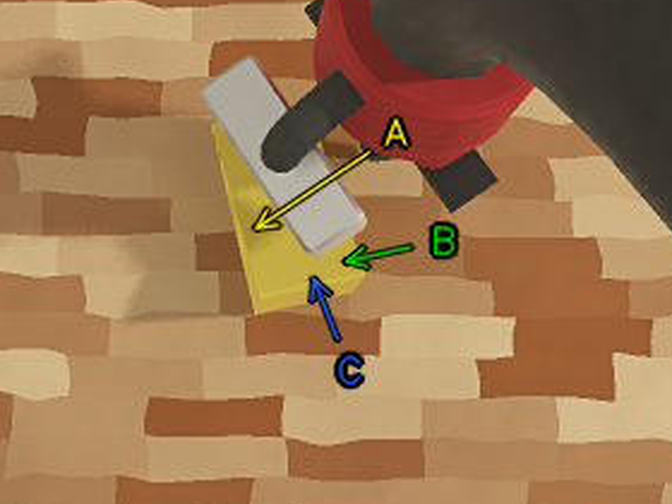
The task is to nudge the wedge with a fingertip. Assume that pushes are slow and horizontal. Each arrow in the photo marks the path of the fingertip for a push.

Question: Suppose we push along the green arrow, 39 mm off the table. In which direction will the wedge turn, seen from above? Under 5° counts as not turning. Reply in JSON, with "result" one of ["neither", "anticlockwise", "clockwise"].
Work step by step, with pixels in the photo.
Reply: The push goes from (410, 247) to (346, 261).
In the photo, it goes mostly left.
The center of mass is at (290, 229). Projected to the push's height, it's at (294, 219).
The push's line passes below the center of mass.
Pushing left, below the center of mass, turns it clockwise.
Answer: {"result": "clockwise"}
